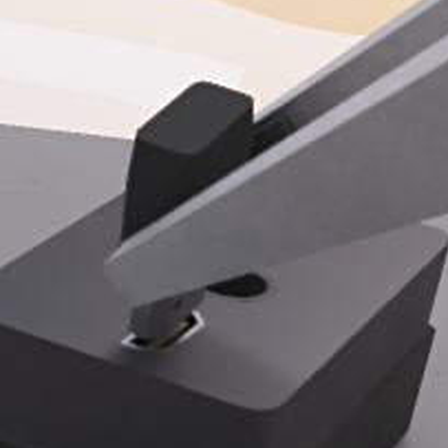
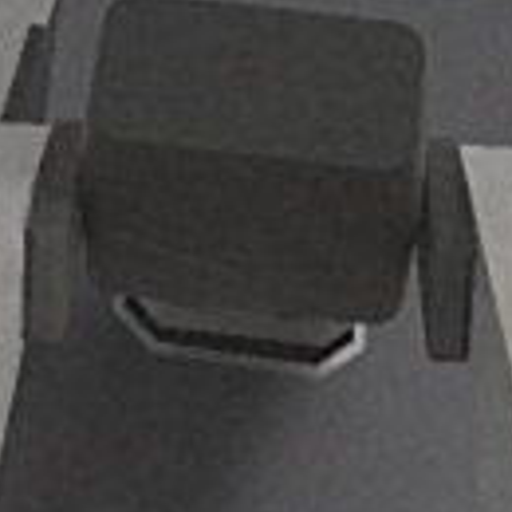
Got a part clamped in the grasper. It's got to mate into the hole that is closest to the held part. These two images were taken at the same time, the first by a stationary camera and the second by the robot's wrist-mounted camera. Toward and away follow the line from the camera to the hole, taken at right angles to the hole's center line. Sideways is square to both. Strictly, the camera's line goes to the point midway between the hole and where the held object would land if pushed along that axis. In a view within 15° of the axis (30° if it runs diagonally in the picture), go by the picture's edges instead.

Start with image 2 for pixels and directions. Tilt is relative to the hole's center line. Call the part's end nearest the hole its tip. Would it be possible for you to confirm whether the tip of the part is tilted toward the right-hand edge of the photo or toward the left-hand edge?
It is tilted toward the right-hand edge.
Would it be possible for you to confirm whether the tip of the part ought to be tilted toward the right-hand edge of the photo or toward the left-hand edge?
It ought to be tilted toward the left-hand edge.
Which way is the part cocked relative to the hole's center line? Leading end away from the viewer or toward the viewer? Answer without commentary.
away
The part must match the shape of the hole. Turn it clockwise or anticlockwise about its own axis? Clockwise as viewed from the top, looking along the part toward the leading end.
anticlockwise
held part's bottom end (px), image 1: [170, 313]
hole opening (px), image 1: [167, 330]
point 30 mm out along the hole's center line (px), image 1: [206, 107]
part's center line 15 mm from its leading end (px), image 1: [183, 215]
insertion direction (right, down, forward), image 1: [-0.09, 0.83, 0.55]
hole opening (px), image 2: [240, 316]
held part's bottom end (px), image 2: [247, 301]
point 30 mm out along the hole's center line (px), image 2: [366, 84]
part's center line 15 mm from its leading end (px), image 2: [252, 194]
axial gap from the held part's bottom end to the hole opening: 2.4 mm
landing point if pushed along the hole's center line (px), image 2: [238, 317]
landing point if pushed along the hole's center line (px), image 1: [167, 330]
